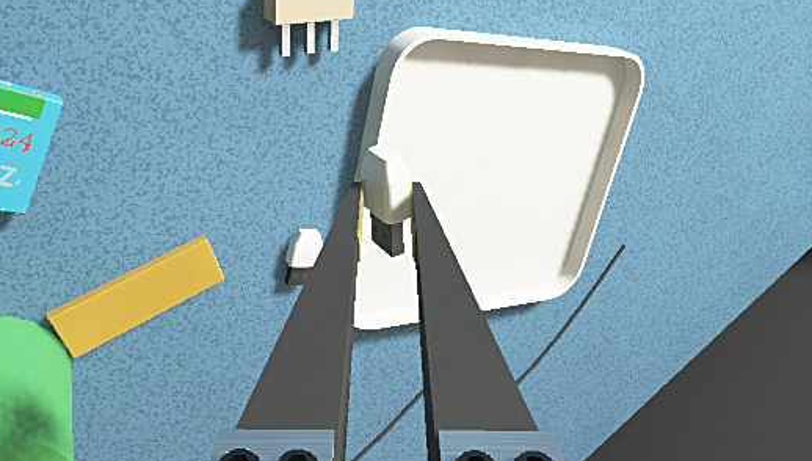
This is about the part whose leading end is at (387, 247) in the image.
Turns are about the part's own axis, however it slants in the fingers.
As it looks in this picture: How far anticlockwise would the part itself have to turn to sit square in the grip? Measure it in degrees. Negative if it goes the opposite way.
-30

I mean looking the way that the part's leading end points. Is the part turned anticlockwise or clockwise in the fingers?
Anticlockwise

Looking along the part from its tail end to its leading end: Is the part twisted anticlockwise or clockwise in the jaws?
Anticlockwise

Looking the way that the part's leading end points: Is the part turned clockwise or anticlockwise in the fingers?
Anticlockwise
